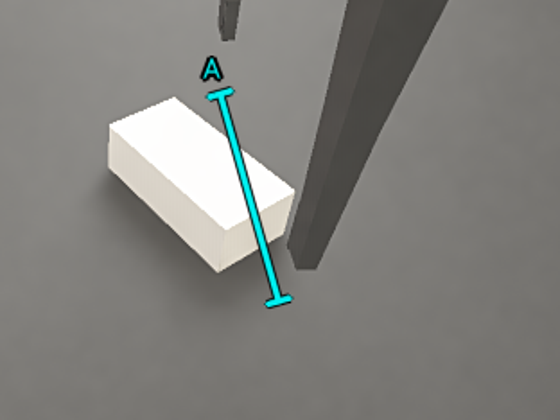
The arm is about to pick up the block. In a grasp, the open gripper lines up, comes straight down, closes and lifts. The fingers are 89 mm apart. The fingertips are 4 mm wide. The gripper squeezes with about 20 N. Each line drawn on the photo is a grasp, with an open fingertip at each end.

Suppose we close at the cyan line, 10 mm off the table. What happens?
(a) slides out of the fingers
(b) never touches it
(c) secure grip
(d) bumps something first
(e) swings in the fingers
a
